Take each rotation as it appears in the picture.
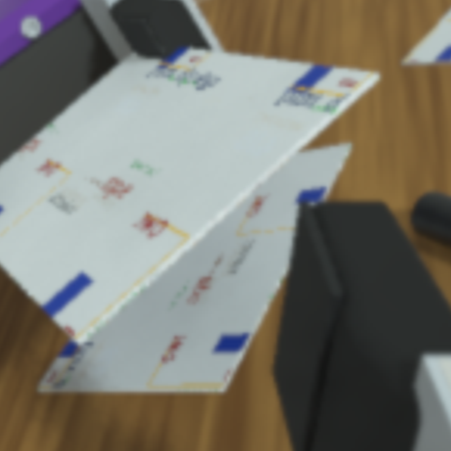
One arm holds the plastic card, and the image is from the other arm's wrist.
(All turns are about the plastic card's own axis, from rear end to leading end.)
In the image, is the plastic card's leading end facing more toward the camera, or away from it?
toward

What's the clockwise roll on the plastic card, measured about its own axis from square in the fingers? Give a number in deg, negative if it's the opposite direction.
-5
